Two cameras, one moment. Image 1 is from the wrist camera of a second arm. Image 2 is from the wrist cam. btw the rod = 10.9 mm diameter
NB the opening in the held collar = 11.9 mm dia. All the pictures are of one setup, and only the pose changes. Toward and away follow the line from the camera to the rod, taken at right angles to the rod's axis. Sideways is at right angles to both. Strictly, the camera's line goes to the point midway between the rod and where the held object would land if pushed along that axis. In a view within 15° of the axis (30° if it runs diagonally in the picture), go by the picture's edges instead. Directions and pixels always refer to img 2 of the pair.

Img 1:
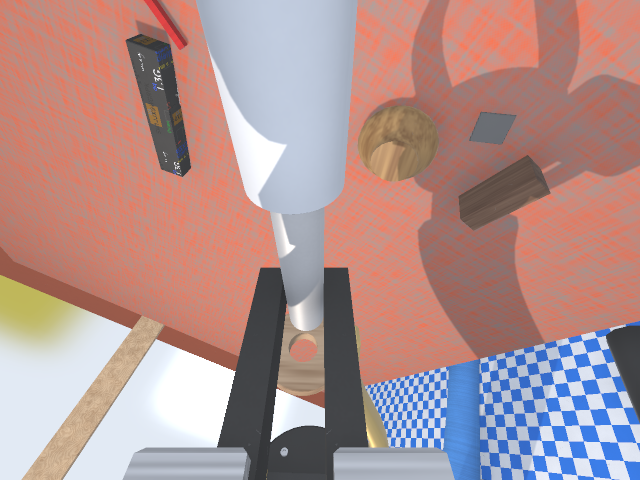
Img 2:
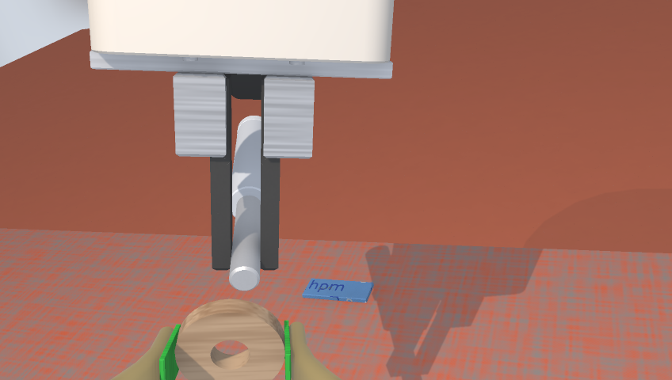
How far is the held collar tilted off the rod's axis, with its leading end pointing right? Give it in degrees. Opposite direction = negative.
0.8
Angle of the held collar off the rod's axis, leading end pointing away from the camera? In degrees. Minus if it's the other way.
0.2
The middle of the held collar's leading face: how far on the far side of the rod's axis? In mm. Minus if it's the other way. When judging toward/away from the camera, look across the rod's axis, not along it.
1.1
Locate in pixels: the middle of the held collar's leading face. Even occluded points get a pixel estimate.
[231, 340]
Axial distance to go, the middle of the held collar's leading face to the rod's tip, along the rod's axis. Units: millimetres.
29.4 mm

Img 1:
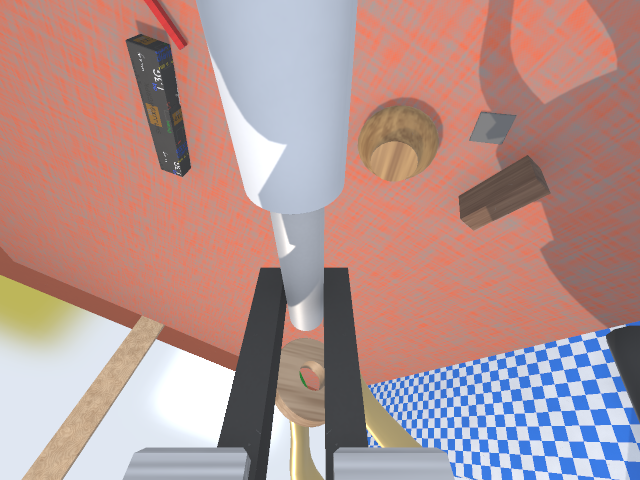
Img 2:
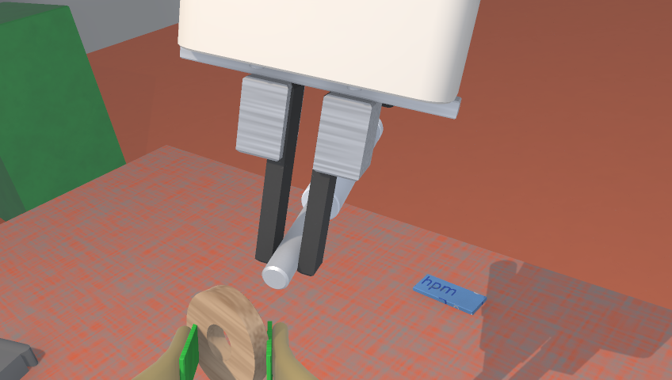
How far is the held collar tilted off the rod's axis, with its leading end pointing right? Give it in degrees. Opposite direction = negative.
27.3
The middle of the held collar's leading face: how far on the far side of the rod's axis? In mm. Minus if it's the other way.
-7.8
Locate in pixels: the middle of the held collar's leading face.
[235, 334]
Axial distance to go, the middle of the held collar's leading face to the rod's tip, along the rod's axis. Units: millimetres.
36.5 mm

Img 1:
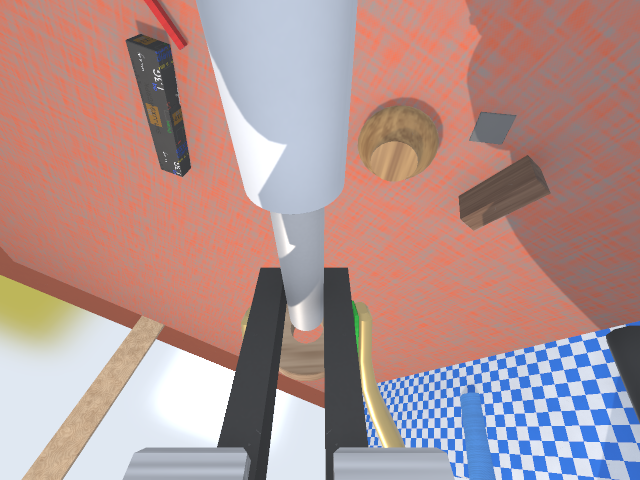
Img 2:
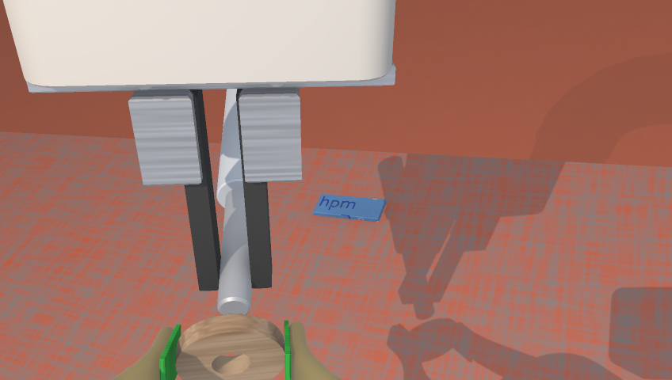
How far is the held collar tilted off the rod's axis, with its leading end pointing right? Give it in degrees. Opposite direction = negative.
-3.8
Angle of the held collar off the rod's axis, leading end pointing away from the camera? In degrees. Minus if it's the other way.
0.7
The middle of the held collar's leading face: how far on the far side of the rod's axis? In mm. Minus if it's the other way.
1.8
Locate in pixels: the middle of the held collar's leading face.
[231, 345]
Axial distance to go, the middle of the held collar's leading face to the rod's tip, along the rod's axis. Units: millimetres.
12.4 mm
